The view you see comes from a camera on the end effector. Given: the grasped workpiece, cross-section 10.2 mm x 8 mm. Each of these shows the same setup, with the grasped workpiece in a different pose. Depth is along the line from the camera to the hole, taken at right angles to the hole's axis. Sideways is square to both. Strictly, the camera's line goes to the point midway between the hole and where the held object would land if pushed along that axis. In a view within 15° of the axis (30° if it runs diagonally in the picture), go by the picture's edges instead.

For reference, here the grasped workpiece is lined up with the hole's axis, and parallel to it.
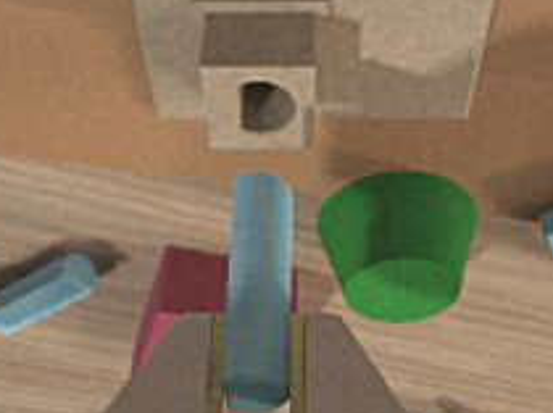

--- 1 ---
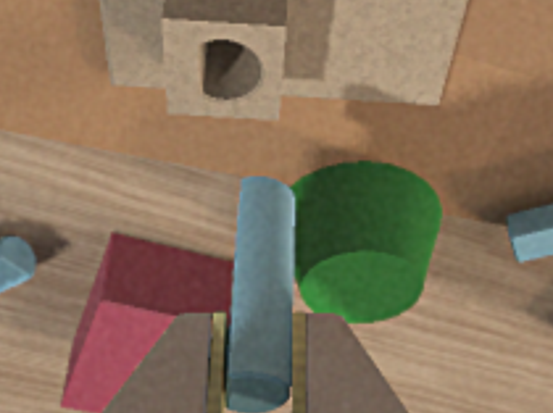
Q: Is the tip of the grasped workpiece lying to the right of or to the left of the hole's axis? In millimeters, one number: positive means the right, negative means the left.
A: 6.2
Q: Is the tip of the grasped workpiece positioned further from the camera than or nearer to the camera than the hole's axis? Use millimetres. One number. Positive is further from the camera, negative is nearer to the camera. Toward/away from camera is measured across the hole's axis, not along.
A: 10.1
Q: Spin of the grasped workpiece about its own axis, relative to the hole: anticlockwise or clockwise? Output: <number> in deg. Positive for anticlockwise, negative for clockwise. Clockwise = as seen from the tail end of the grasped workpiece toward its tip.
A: -3
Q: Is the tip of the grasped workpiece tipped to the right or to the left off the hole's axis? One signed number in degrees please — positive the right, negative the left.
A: 1
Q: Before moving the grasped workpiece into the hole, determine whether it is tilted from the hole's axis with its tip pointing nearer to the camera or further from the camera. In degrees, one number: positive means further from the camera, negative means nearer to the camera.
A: 0
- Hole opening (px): [223, 72]
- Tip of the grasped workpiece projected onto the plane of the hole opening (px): [262, 127]

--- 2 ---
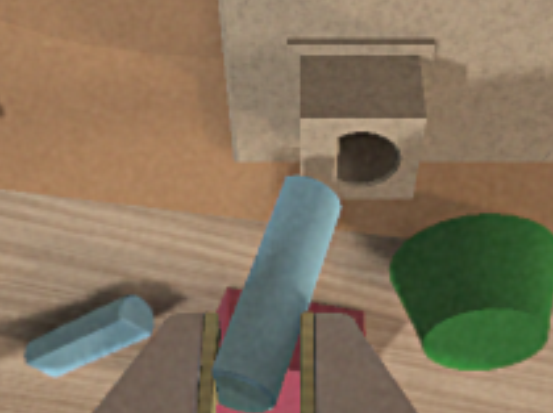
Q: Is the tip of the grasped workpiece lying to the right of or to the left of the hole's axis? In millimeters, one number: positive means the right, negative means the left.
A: -7.7
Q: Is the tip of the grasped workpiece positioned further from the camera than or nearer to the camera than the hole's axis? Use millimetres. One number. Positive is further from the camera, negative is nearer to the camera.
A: 2.4
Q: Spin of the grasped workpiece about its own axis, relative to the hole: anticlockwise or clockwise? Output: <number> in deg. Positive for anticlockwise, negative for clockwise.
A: 0
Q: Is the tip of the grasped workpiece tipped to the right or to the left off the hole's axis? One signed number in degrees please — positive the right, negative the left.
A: 16
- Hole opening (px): [360, 161]
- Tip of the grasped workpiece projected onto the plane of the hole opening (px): [306, 174]

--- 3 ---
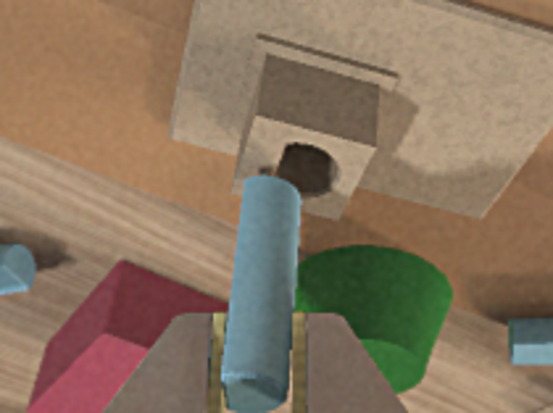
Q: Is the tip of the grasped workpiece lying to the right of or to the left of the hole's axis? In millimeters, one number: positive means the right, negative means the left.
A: -4.3
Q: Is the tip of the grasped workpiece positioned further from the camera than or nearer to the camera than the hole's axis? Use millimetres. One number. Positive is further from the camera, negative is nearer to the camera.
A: 3.4
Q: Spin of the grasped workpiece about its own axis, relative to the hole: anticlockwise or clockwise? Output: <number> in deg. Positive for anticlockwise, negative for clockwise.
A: 16
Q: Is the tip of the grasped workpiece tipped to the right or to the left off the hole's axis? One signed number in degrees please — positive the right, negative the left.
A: -2
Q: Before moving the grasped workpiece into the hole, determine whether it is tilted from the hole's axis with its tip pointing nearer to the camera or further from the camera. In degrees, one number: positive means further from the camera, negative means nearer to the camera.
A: 2
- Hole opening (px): [299, 171]
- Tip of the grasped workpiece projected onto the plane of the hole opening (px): [268, 183]

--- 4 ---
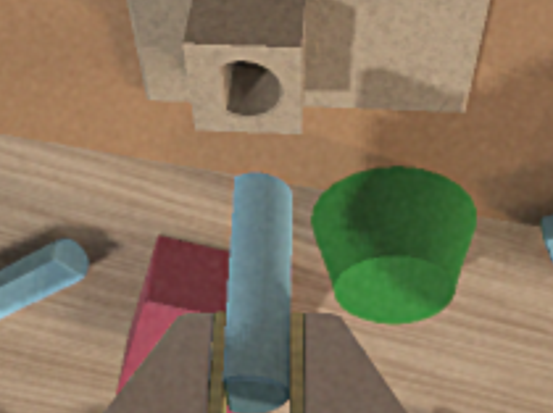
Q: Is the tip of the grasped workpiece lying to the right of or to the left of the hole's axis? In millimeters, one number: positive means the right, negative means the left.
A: 3.5
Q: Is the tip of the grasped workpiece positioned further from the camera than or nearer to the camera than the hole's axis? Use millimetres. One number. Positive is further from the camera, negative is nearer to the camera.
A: 3.7
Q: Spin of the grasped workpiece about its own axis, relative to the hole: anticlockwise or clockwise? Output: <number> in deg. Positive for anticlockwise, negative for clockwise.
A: 0
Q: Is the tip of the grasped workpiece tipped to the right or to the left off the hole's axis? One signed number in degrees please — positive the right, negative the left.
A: -3
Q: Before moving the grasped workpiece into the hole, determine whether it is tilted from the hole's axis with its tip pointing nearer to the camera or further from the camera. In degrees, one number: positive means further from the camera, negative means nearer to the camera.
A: -1
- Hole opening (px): [245, 91]
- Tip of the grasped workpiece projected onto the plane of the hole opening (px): [265, 112]

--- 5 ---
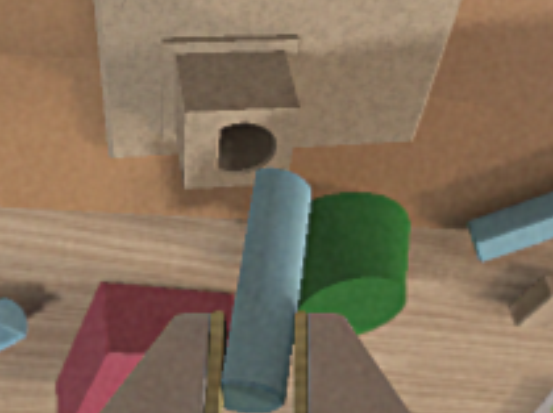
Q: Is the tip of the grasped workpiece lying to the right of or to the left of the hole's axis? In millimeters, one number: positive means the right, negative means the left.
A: 4.1
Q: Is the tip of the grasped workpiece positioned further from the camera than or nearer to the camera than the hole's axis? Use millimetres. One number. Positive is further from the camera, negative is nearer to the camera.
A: -4.4
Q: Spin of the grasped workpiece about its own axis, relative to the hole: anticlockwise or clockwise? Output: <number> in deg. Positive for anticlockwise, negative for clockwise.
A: 3
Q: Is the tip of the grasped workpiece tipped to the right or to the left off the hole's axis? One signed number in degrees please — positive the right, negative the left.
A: 17
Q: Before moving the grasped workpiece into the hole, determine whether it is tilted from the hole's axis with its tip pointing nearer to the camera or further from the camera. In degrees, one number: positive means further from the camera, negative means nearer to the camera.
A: -1
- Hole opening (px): [239, 150]
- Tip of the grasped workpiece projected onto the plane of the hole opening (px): [261, 124]

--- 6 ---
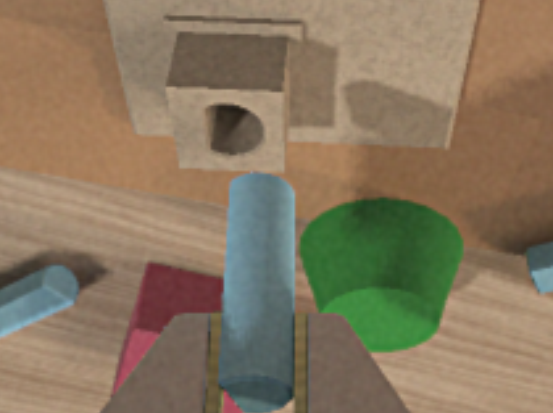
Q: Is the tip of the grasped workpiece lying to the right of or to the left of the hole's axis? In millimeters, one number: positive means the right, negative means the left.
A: 5.8
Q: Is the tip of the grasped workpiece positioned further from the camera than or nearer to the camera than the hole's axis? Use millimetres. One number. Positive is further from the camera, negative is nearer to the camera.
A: -1.2
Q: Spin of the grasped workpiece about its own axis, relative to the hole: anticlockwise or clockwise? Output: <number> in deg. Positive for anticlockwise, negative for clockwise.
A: 17
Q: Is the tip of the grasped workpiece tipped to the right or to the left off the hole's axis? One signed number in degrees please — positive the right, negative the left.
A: -4
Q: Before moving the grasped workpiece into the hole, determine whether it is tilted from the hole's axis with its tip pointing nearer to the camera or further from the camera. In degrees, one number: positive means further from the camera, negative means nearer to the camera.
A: 0
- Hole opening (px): [228, 132]
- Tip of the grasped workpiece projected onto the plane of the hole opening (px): [266, 132]

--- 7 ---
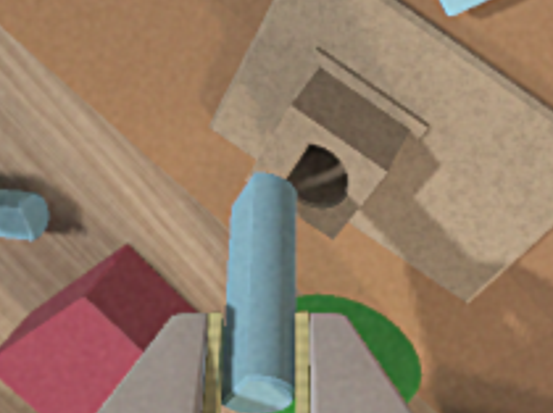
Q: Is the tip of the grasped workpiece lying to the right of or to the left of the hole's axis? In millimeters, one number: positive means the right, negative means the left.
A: -4.9
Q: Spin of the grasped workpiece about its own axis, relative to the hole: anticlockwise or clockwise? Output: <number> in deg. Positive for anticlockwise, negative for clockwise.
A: -1
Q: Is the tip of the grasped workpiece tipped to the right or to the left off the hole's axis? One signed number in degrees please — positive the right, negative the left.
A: -25
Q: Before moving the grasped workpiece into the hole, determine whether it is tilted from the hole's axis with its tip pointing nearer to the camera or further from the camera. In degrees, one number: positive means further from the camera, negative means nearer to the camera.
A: -3
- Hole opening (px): [313, 176]
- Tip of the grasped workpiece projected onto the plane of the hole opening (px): [284, 160]
